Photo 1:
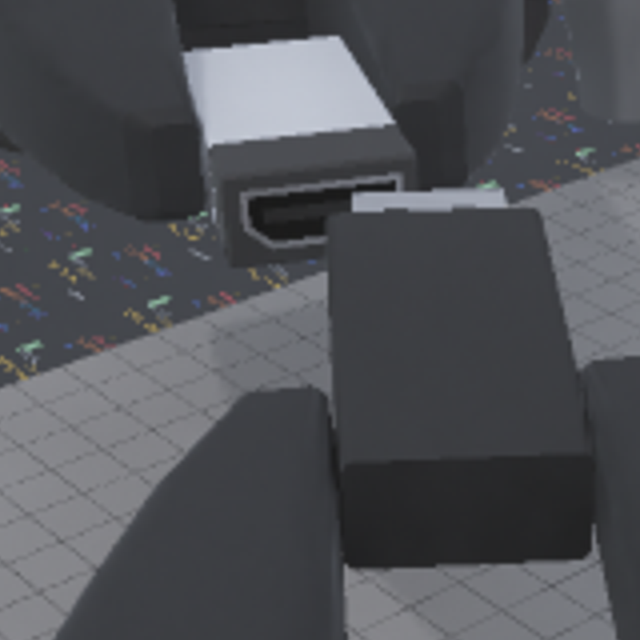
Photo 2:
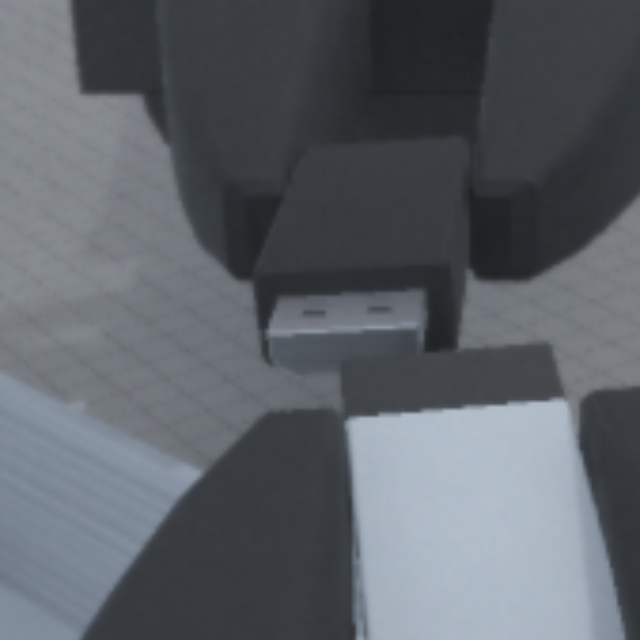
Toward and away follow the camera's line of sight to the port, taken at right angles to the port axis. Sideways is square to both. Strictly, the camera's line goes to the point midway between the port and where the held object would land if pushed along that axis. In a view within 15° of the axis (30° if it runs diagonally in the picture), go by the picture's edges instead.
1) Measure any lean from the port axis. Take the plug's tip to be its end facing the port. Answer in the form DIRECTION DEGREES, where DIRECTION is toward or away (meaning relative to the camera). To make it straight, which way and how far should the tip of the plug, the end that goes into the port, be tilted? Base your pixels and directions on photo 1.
away 3.3
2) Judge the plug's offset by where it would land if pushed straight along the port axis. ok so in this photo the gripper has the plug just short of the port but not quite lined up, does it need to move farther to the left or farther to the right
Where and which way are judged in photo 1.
farther to the left
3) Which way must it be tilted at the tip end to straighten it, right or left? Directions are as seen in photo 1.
left
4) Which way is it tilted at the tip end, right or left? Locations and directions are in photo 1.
right
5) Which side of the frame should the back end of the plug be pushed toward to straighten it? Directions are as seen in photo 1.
Right
